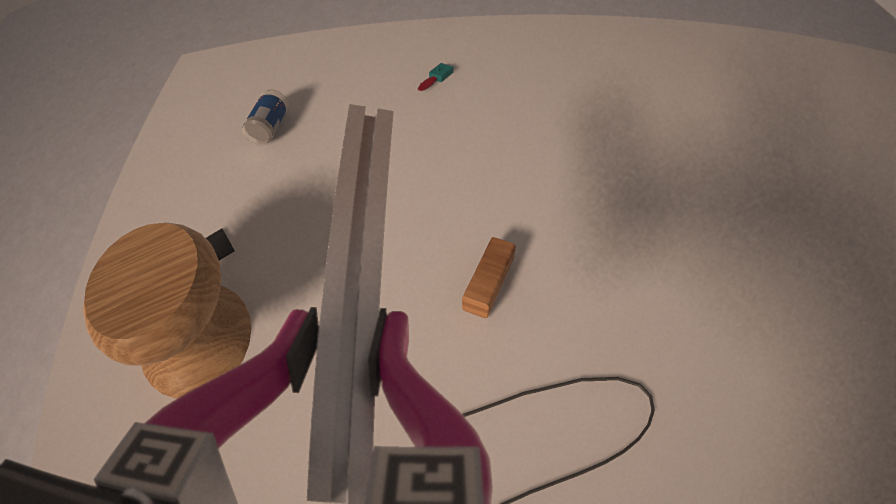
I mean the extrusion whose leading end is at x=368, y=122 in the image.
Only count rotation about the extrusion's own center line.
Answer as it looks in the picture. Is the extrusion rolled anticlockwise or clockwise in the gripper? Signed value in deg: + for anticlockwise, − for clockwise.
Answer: -15
